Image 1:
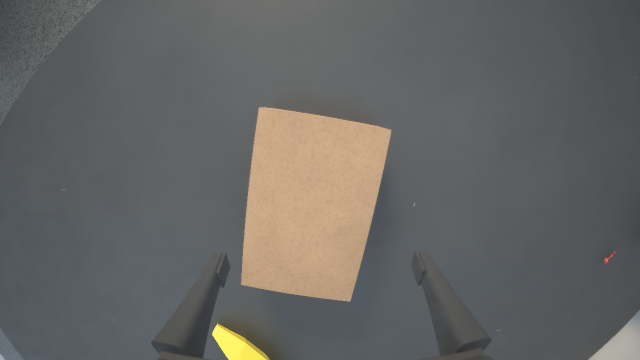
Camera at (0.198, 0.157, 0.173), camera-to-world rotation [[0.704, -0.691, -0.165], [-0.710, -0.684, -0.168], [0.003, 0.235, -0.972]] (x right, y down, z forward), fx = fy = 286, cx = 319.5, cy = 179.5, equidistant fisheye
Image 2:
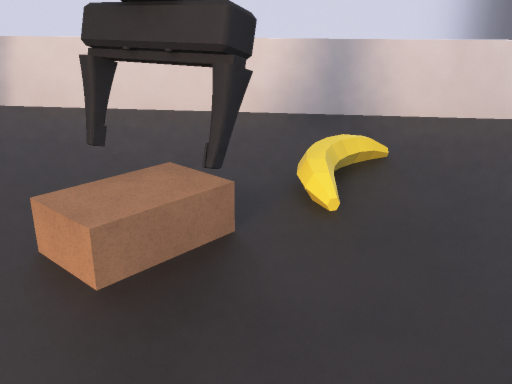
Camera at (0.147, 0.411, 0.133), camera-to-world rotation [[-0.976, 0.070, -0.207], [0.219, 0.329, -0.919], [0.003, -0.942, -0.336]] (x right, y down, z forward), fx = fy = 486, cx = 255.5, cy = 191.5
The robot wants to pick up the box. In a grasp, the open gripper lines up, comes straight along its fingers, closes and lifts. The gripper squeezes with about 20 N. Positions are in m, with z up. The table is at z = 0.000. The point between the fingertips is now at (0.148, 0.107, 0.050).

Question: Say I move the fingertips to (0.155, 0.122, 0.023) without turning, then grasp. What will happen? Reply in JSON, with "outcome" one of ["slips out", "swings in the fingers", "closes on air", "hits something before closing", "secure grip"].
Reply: {"outcome": "secure grip"}

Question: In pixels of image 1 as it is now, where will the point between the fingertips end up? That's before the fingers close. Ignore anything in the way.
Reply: (309, 213)

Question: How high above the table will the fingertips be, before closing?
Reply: 0.023 m

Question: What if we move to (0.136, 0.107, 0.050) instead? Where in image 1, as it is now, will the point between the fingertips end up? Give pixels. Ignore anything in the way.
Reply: (303, 276)

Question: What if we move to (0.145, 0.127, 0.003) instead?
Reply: (294, 206)
